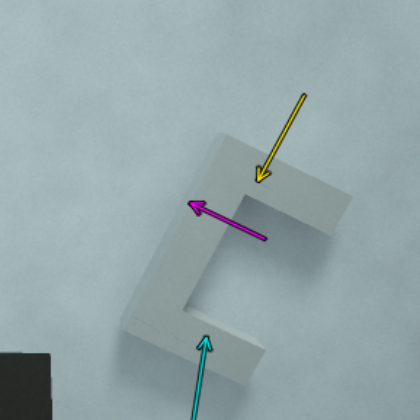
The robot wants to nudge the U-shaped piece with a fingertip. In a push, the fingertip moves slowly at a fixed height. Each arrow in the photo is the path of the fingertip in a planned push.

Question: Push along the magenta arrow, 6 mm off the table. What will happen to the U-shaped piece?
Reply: It slides, and turns counterclockwise by about 25° (seen from above).
